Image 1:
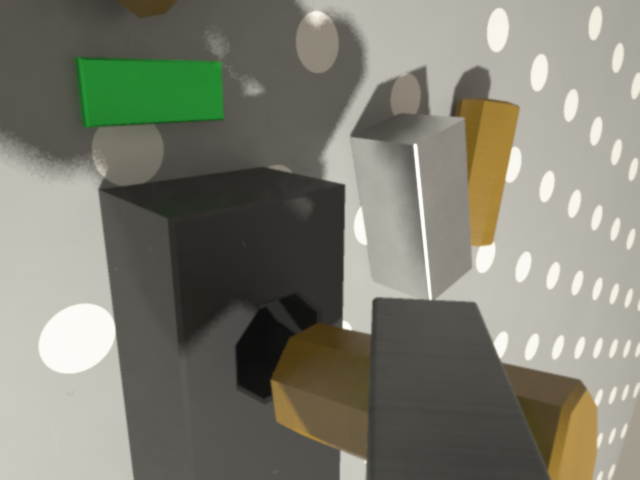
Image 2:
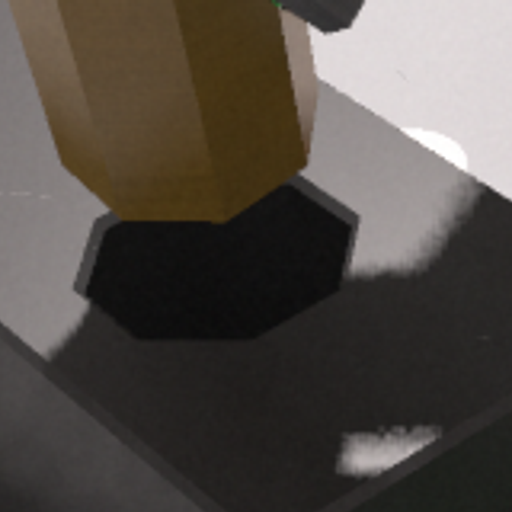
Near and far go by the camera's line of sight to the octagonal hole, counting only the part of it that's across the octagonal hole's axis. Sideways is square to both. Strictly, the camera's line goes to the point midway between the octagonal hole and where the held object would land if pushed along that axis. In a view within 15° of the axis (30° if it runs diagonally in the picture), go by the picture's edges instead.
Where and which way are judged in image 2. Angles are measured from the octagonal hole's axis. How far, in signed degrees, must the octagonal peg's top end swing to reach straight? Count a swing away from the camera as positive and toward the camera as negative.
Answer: +11°
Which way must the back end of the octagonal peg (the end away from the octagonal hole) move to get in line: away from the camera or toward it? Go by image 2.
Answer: Away from the camera
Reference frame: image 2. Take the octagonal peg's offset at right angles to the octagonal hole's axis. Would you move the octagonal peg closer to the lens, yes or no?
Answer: Yes
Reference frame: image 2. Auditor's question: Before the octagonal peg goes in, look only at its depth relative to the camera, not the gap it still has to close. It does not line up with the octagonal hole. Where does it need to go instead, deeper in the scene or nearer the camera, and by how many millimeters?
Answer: Nearer the camera, 3 mm
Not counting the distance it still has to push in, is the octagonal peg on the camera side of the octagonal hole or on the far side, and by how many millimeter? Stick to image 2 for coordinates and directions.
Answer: On the far side, 3 mm.
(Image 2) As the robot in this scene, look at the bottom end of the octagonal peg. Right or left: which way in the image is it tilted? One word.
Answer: right
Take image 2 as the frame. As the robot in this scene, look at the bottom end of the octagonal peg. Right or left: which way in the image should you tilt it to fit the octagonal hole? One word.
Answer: left
